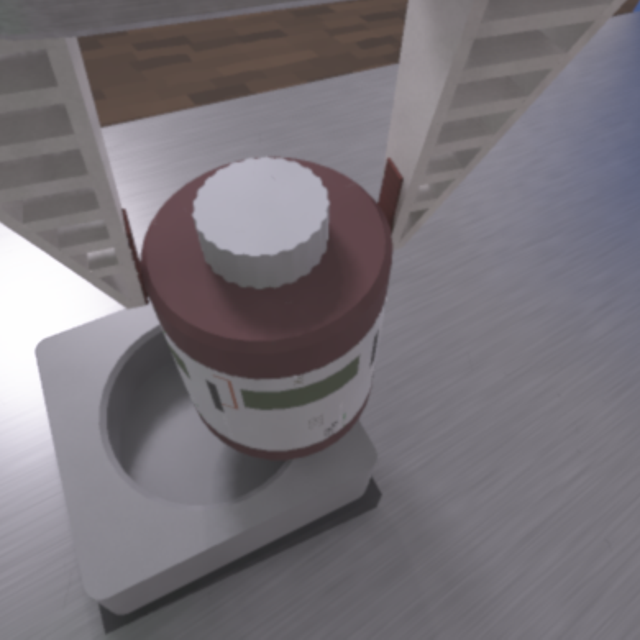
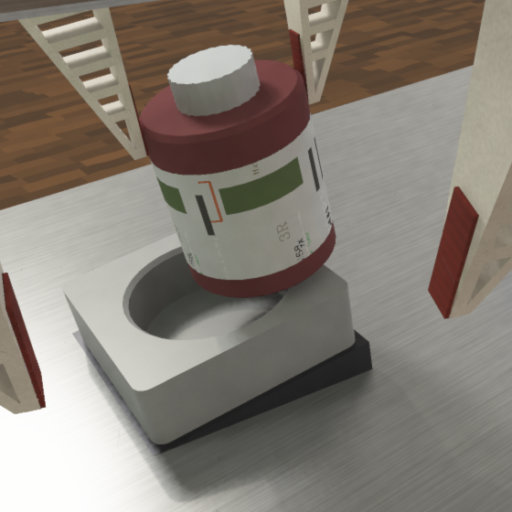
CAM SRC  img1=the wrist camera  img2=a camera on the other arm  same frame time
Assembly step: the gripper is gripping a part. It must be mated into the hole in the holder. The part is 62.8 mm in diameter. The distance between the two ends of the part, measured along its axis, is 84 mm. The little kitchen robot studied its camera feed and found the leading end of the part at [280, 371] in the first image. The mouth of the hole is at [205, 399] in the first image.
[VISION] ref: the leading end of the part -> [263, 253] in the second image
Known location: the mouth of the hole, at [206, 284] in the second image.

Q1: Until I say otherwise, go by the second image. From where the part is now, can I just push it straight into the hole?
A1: No. Tilt the part's rear end 3.5° right, pivoting on its leading end. Move the part 26.1 mm left and 6.9 mm toward the camera. Then guide it straight in.
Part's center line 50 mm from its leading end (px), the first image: [270, 287]
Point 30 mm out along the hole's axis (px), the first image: [196, 354]
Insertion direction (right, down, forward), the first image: [0.01, 0.64, 0.77]
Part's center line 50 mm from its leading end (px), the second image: [233, 148]
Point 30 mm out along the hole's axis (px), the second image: [190, 223]
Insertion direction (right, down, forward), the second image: [0.18, 0.77, 0.61]
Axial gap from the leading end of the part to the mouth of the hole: 4.0 mm
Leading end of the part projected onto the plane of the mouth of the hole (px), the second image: [264, 261]
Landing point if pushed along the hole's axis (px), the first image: [280, 376]
